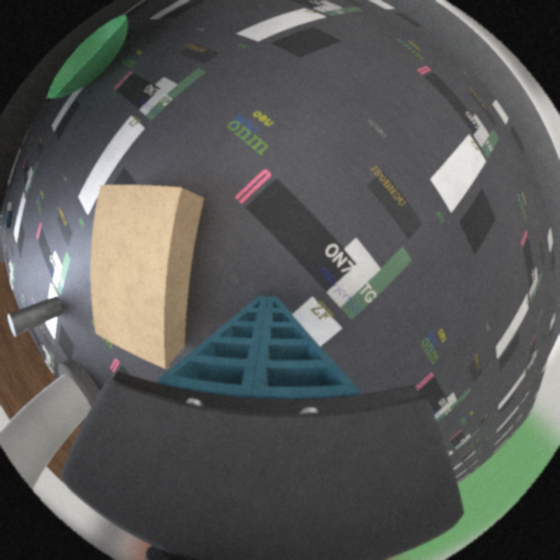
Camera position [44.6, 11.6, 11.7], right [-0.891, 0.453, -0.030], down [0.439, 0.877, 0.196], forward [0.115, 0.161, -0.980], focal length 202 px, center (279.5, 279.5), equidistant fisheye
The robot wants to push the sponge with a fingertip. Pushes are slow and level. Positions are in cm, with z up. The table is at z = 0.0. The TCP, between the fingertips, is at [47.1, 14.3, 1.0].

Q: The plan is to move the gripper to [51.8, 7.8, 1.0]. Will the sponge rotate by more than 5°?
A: Yes
